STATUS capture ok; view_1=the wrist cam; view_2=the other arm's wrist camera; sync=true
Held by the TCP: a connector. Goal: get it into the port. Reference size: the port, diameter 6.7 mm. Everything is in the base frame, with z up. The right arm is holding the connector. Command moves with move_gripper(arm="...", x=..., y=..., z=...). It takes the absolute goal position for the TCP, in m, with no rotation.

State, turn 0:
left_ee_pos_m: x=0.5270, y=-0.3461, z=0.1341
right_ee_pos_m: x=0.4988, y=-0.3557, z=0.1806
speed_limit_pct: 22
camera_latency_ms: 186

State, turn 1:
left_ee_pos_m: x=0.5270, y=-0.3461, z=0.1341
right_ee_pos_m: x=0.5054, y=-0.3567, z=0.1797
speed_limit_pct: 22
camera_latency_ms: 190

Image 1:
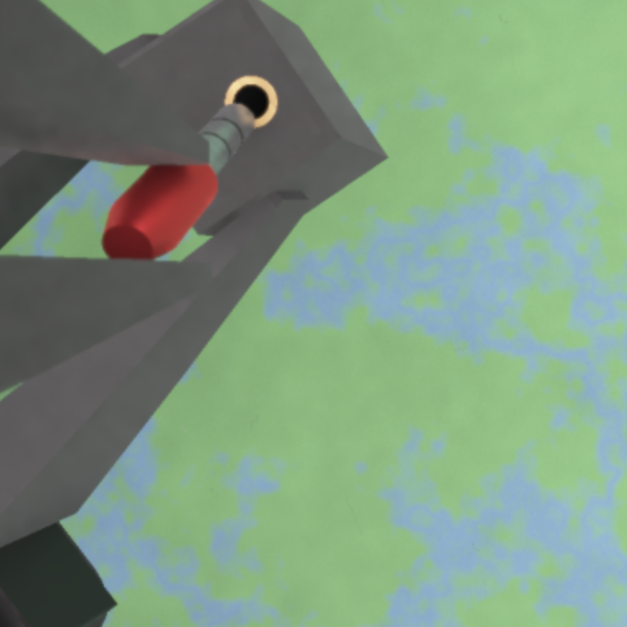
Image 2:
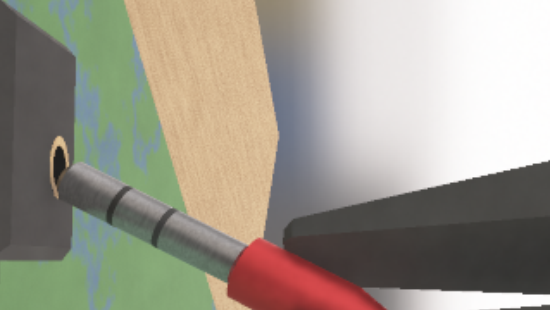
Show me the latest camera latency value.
190 ms
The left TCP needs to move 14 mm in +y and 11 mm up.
move_gripper(arm="left", x=0.5270, y=-0.3321, z=0.1451)
